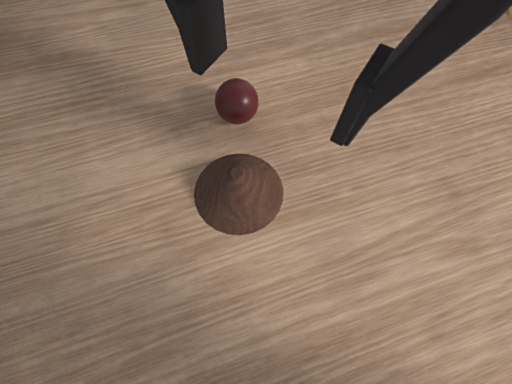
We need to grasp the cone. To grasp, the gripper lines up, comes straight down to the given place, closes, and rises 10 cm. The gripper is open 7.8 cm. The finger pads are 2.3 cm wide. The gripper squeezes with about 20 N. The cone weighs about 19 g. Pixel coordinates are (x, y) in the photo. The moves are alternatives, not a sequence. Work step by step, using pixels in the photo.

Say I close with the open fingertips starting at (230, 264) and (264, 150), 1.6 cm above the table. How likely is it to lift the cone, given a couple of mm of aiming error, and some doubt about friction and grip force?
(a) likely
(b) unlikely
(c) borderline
Way in: clear.
The fingers overlap it by 1.2 cm from their tips.
They meet a corner or a slope.
That's too steep for friction to hold.
Answer: b

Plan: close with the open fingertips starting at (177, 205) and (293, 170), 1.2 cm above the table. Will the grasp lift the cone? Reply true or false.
Way in: clear.
The fingers overlap it by 1.6 cm from their tips.
They meet a corner or a slope.
That's too steep for friction to hold.
Answer: false
